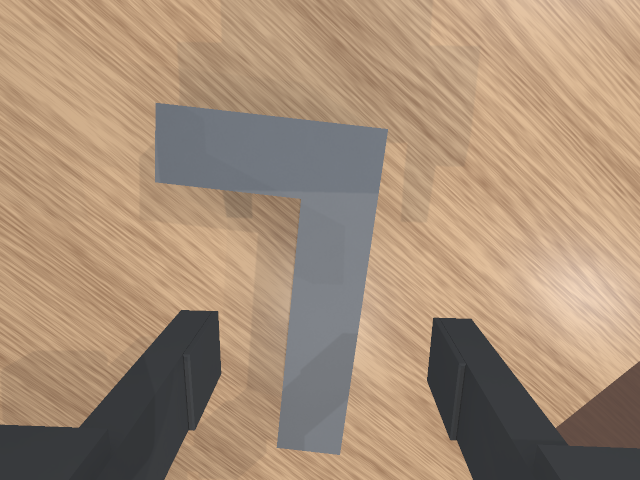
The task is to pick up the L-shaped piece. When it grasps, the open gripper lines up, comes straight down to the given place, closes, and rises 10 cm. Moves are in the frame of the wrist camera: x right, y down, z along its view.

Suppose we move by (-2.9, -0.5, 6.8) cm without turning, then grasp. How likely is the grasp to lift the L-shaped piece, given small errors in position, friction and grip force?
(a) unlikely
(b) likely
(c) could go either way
a

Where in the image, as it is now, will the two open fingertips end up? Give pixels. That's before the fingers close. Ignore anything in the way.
(195, 295) and (329, 299)
